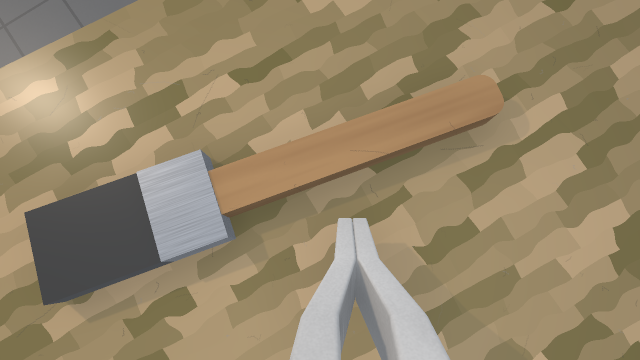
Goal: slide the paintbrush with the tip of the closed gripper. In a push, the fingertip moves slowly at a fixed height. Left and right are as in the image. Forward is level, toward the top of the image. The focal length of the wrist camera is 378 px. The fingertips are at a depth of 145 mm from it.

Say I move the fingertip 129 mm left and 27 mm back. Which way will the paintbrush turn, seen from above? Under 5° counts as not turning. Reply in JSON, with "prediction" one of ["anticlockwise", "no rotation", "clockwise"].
{"prediction": "no rotation"}
